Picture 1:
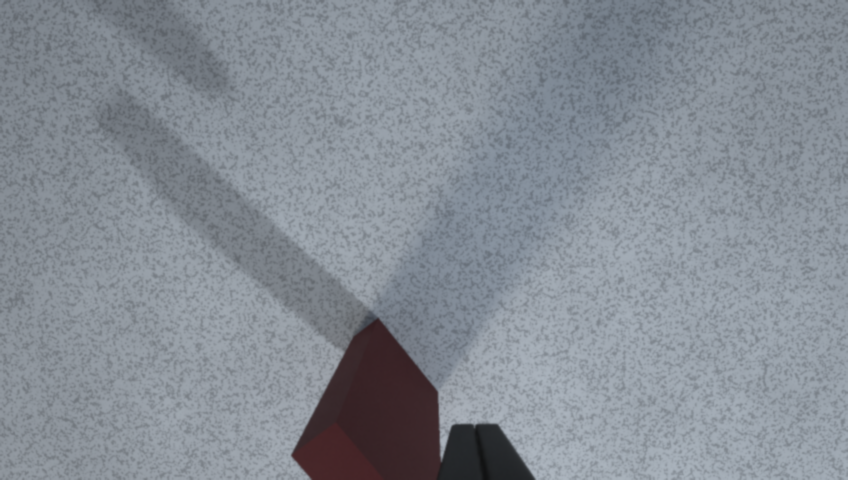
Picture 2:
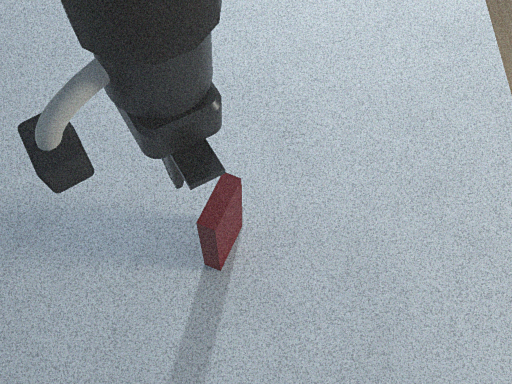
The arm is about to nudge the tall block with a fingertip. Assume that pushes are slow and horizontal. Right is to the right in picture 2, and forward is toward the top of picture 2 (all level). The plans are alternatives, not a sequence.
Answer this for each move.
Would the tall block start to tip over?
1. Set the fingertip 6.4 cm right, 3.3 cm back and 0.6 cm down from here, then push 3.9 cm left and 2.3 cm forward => Yes.
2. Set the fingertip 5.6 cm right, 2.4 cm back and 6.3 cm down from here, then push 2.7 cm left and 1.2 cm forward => Yes.
